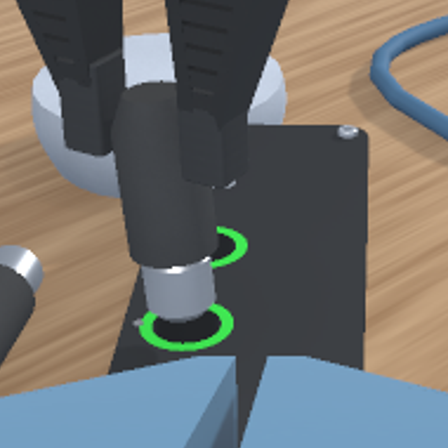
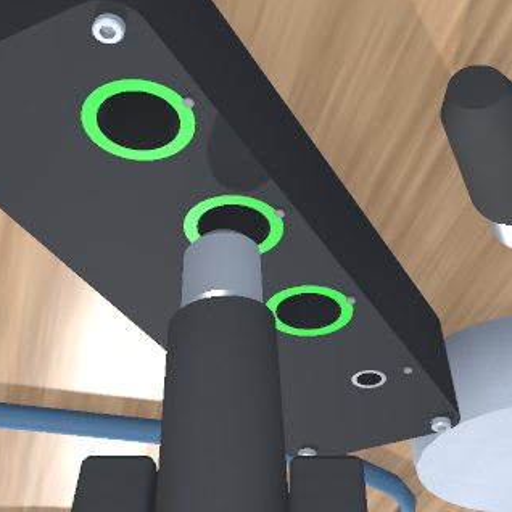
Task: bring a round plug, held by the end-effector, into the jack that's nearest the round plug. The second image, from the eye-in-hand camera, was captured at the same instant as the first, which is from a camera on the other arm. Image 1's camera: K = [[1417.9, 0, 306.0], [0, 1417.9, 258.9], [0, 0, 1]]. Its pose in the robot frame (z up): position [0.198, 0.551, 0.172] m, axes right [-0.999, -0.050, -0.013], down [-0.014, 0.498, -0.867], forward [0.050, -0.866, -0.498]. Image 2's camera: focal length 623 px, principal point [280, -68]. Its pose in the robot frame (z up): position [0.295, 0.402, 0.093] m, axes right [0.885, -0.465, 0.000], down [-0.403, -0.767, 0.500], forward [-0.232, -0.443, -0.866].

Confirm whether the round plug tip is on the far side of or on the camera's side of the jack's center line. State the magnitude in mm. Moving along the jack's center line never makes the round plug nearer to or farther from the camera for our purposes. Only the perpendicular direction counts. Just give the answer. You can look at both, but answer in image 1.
3 mm to the camera's side
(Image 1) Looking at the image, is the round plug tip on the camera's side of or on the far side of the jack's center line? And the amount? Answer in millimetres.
3 mm to the camera's side
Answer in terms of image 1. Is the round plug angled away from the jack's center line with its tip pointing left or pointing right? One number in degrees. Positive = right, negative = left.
4
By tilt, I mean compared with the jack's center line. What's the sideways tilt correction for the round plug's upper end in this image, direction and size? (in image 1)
Right, 4°
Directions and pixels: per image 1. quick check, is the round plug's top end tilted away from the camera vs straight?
yes
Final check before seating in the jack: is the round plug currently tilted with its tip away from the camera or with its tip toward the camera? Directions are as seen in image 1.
It is tilted with its tip 3° toward the camera.
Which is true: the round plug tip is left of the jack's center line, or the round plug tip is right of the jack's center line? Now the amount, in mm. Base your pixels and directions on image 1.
1 mm left
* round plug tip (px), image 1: [182, 310]
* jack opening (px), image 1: [186, 324]
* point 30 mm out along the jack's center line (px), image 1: [178, 193]
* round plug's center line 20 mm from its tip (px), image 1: [170, 219]
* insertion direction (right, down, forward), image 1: [0.01, 0.87, 0.50]
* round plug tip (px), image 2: [222, 245]
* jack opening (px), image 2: [233, 227]
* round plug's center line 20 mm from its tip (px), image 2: [222, 367]
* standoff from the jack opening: 6 mm
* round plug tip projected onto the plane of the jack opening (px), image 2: [224, 217]
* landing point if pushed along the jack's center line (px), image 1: [184, 334]
